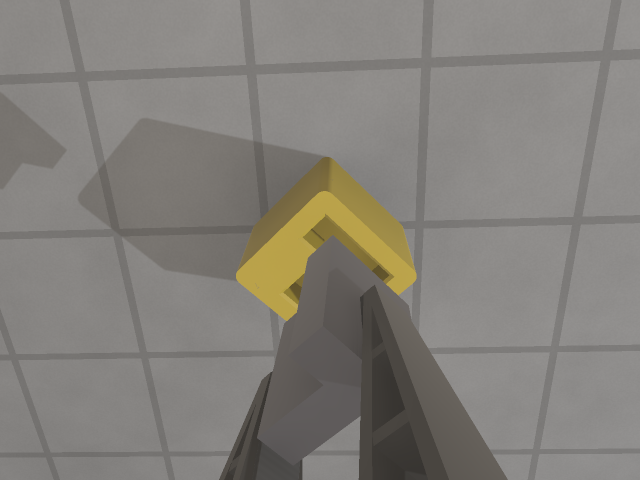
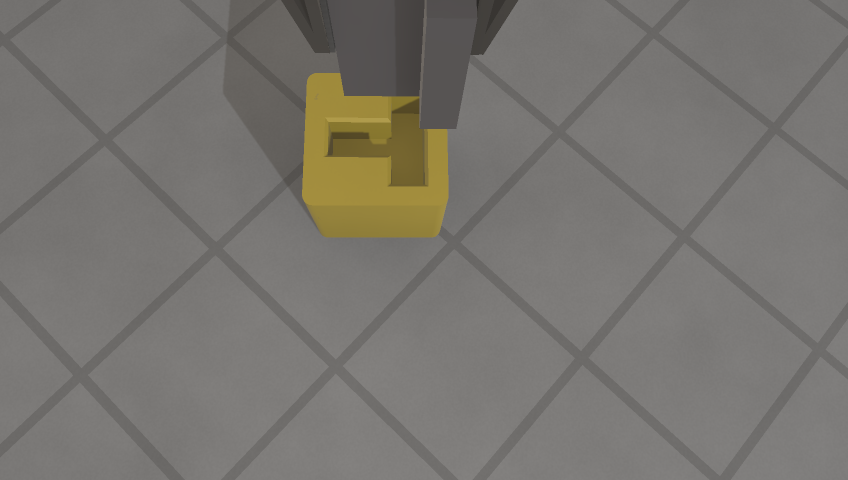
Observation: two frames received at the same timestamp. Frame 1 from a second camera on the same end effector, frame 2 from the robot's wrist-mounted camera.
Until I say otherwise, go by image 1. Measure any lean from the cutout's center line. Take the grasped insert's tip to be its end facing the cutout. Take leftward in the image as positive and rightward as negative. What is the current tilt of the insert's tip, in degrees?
-2°
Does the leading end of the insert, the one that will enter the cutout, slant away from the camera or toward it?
away
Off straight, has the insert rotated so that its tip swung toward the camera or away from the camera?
Away from the camera
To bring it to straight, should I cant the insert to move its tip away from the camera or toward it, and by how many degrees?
Tip toward the camera, 2°
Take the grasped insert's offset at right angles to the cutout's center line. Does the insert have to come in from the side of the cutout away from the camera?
No
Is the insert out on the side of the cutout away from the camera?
No
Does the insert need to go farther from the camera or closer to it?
Farther from the camera, by 7 mm.
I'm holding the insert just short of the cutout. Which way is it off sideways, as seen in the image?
Right.
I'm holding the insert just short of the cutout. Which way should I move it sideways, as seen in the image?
Left.
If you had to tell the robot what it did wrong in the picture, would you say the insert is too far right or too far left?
I'd say it's too far right.
